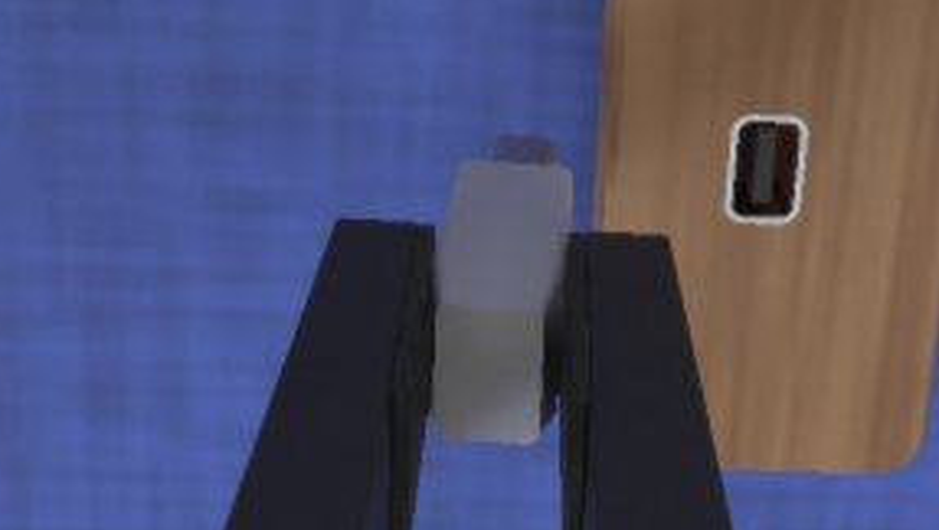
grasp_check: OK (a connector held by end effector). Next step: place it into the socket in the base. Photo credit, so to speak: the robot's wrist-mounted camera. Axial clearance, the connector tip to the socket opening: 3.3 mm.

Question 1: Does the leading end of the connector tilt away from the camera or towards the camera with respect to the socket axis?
Away
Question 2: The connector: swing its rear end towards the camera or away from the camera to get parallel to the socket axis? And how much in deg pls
Away, 9°
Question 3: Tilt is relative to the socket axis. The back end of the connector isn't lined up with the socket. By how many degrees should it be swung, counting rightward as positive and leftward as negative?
+4°
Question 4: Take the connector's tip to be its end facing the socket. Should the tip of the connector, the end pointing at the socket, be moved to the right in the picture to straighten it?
No
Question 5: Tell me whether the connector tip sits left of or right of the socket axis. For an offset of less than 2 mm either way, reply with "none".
Left
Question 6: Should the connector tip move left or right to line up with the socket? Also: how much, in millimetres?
Right, 25 mm
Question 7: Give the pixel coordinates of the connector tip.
[522, 186]
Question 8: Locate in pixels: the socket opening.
[765, 169]
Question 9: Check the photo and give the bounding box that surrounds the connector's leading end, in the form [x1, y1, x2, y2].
[490, 132, 555, 238]
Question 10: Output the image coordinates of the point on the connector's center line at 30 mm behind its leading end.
[496, 325]
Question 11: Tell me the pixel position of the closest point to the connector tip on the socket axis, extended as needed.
[771, 186]
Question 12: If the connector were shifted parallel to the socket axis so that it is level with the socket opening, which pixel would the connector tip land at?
[521, 169]
